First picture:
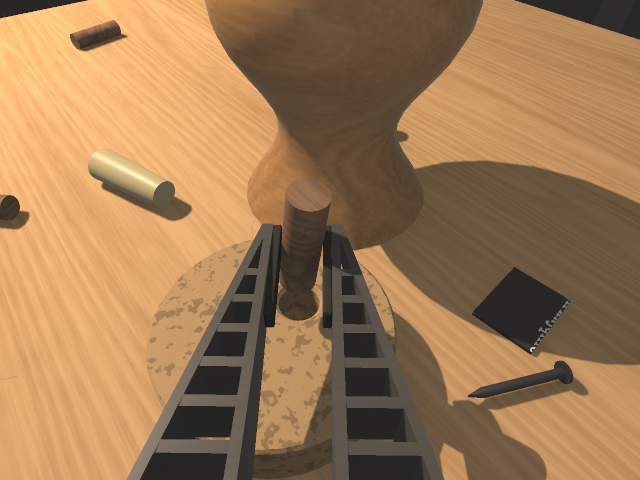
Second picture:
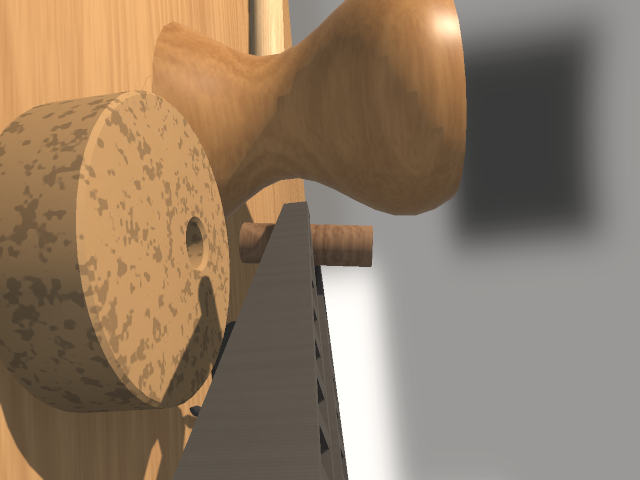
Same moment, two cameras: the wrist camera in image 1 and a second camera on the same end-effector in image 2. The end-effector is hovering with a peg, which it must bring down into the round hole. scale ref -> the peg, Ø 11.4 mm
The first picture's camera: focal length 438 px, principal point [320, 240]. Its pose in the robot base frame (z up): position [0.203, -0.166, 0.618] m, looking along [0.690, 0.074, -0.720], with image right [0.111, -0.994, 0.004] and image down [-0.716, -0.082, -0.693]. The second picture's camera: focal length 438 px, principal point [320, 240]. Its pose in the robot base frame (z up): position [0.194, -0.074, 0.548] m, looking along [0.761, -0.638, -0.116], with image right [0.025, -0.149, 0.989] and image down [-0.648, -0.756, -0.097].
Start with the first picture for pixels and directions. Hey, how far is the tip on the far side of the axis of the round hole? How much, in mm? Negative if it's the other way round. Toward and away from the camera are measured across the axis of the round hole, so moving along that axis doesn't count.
-1.4
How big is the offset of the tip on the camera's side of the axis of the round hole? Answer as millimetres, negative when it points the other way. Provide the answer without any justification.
1.4
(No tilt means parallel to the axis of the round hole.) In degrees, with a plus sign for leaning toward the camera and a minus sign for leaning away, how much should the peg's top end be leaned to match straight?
-4°
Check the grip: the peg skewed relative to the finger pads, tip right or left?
Left
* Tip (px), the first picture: [297, 278]
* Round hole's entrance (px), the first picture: [299, 301]
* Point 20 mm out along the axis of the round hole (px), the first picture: [297, 261]
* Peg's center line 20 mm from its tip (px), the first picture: [303, 236]
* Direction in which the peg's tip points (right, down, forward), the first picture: [-0.12, 0.64, 0.76]
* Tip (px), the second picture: [244, 242]
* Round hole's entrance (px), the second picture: [197, 243]
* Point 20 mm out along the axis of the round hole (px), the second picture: [265, 237]
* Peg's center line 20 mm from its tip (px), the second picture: [315, 244]
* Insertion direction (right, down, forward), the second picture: [-0.99, 0.10, 0.12]
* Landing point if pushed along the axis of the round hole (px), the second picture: [196, 247]
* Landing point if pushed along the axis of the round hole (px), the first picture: [298, 304]
